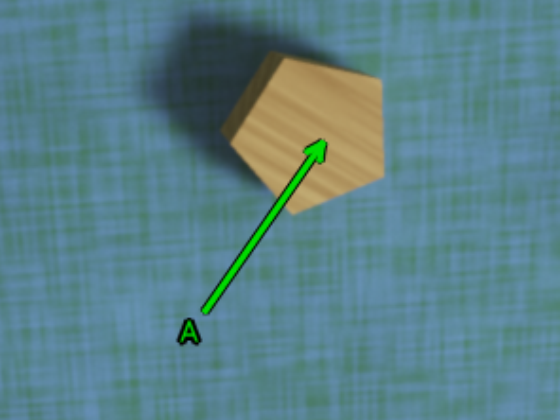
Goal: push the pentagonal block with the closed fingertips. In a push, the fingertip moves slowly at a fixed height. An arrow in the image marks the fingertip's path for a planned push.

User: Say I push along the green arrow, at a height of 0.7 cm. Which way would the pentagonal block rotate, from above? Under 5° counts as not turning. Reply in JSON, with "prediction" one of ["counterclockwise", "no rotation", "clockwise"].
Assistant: {"prediction": "counterclockwise"}

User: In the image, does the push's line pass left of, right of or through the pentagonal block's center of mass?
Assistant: Right of it

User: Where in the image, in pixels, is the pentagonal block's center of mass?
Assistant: (306, 128)

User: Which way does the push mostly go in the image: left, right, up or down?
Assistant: up

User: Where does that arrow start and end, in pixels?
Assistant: From (205, 310) to (322, 143)
